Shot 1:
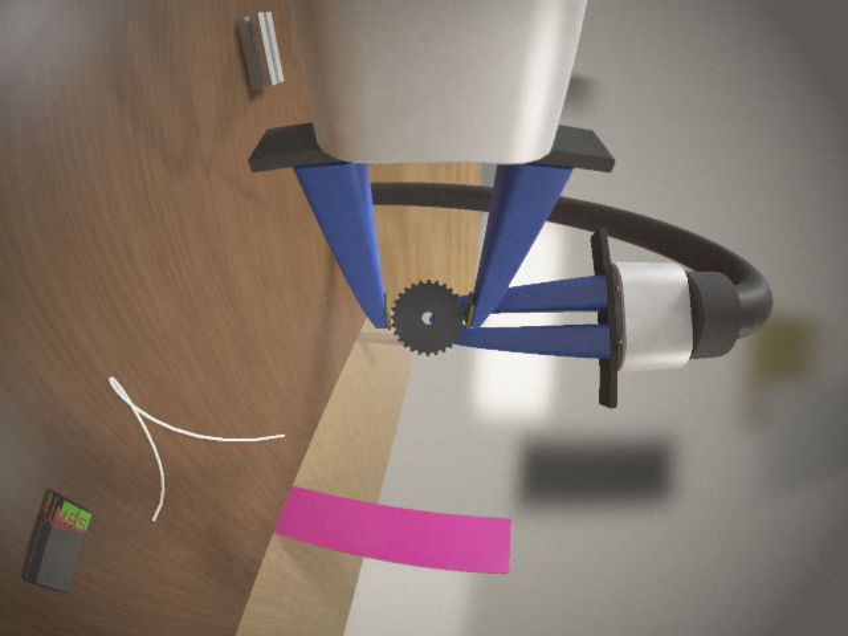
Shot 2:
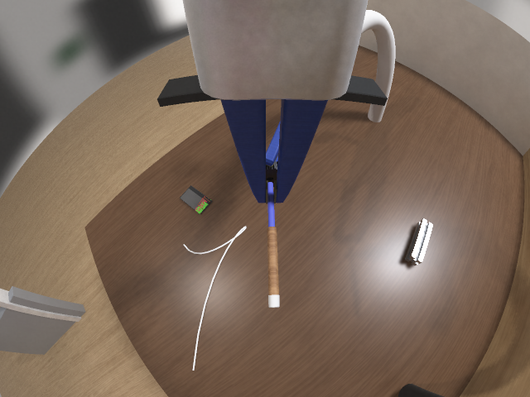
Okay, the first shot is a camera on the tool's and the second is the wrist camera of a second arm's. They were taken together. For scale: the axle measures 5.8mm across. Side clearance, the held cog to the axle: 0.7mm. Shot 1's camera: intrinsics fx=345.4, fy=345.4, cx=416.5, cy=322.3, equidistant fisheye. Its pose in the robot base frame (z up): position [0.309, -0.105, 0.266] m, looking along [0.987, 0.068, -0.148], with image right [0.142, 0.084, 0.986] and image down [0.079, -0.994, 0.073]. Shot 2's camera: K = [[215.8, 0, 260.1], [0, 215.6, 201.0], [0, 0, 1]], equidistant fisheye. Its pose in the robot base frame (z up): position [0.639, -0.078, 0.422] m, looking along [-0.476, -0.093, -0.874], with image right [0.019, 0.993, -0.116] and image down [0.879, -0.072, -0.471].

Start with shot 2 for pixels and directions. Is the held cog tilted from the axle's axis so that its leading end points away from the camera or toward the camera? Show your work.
Leading end at [269, 178]
10 mm back along its center line: [268, 170]
If it were straight, that would be at [269, 170]
The difference has a component of 0.8 px toward the camera
At about 0.57 px/mm, that's 0.8 / 0.57 = 1.4 mm
Its back end leans asin(1.4 / 10) = 8° that way, so its leading end points away from the camera
Answer: Away
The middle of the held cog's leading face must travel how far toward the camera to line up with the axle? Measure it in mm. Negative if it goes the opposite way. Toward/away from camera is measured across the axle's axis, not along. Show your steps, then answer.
Leading end at [269, 178], axle at [270, 183]
Gap along the axis ≈ 7.6 mm
Pushed straight on, it lands at [270, 185]
Its miss has a component of 1.5 px away from the camera
Scale that way ≈ 0.54 px/mm
Offset = 1.5 / 0.54 = 2.8 mm
Answer: +2.8
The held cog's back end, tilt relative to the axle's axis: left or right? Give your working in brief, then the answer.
Leading end at [269, 178]
10 mm back along its center line: [268, 170]
If it were straight, that would be at [269, 170]
The difference has a component of 0.6 px left
At about 0.97 px/mm, that's 0.6 / 0.97 = 0.6 mm
Its back end leans asin(0.6 / 10) = 3° that way, so its leading end points right
Answer: Left
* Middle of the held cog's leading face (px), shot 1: [427, 318]
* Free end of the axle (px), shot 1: [433, 319]
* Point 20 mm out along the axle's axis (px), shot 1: [430, 316]
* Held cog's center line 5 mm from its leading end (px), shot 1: [428, 317]
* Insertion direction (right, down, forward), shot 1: [0.14, 0.09, 0.99]
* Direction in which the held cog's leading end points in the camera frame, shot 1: [0.00, 0.02, 1.00]
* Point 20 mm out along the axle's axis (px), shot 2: [269, 167]
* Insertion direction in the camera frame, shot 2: [0.01, 0.88, -0.47]
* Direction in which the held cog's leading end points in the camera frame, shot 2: [0.09, 0.93, -0.34]
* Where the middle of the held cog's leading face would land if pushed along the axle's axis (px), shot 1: [429, 319]
